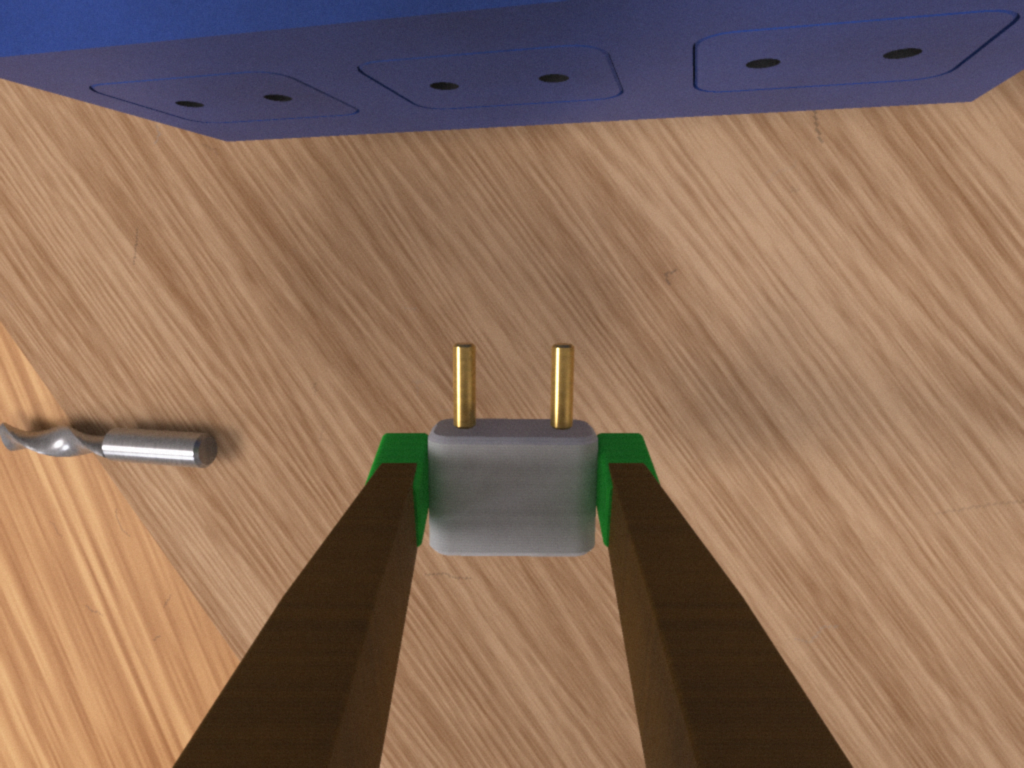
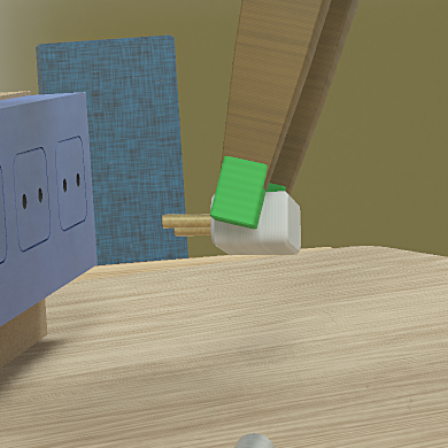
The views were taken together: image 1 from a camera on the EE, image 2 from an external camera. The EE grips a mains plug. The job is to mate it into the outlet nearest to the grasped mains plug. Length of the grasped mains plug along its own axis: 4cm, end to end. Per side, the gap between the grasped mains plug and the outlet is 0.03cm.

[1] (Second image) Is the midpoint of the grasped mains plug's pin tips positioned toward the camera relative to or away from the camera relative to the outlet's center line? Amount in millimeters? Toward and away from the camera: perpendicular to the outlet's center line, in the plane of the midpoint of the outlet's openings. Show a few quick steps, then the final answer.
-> The second image: tip at (168, 225), outlet at (32, 198)
The first image: tip at (513, 343), outlet at (497, 82)
Let g be the gap along the axis, d the offset away from the second image's camera, and s the offset downward in the second image
s ≈ 10.5 mm
In the second image it looks 43.3 mm out along the axis: 0.96 g + 0.28 d = 43.3
In the first image it looks 3.0 mm across the axis (right is positive): 0.99 d + 0.17 s = 3.0
Solving: g = 44.7 mm, d = 1.2 mm
Answer: 1.2 mm away
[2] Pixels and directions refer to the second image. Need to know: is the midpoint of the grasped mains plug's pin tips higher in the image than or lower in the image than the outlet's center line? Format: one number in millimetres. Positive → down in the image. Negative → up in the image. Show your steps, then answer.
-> Tip at (168, 225), outlet at (32, 198)
Gap along the axis ≈ 44.8 mm
Pushed straight in, it lands at (34, 230)
Its miss has a component of 31.8 px down in the image
Scale that way ≈ 3.04 px/mm
Offset = 31.8 / 3.04 = 10.5 mm
Answer: 10.5
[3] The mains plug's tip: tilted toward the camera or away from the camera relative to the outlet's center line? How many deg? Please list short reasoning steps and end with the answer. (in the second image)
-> If it were straight, the mains plug would be seen about 79° from end-on
It's seen about 78° from end-on
Its back end leans 79 - 78 = 1° toward the camera, so its tip points away from the camera
Answer: 1 degree away
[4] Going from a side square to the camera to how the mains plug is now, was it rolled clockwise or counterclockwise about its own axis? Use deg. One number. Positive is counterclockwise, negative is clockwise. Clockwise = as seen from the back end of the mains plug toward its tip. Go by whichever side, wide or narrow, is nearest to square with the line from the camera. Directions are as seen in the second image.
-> -8
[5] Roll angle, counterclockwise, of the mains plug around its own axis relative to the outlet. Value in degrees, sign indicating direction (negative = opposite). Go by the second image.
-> -15
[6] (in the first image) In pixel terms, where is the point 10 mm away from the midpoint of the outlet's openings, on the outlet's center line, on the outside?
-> (498, 144)
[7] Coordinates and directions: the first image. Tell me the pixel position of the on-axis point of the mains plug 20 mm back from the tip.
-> (512, 444)
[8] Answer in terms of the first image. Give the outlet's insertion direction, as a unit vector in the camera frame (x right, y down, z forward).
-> [0.00, -0.99, -0.16]
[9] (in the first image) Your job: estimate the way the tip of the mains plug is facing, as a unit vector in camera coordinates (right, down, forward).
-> [0.01, -0.98, -0.18]
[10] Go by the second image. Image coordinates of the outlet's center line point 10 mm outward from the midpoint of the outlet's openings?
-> (61, 197)
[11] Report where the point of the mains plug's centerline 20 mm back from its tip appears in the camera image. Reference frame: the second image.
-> (230, 224)
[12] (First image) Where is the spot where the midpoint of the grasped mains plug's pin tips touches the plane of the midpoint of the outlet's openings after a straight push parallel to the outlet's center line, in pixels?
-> (514, 97)
